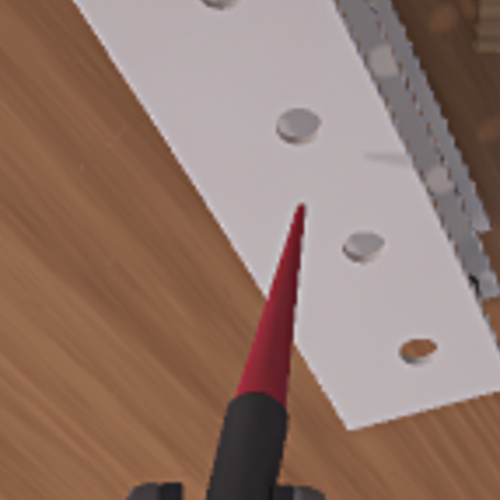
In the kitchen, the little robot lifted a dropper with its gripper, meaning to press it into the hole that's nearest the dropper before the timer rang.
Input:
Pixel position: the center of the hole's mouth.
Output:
(298, 127)
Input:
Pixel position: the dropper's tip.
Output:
(301, 207)
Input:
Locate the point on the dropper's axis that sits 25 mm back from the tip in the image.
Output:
(277, 321)
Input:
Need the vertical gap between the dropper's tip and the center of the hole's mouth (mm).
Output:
14.7
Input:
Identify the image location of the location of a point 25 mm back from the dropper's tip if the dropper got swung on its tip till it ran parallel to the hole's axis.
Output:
(305, 338)
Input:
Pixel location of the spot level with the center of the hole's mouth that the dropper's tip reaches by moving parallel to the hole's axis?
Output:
(299, 141)
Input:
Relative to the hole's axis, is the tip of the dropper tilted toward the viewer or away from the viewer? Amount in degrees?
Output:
6° away
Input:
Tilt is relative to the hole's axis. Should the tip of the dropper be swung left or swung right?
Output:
It should be swung left.
